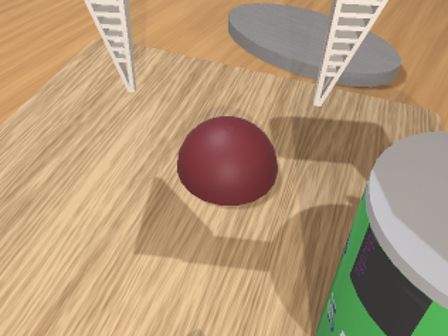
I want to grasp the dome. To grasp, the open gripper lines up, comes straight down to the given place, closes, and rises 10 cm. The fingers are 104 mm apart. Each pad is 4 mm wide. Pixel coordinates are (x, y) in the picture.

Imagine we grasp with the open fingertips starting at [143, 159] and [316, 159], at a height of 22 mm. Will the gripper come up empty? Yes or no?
Yes
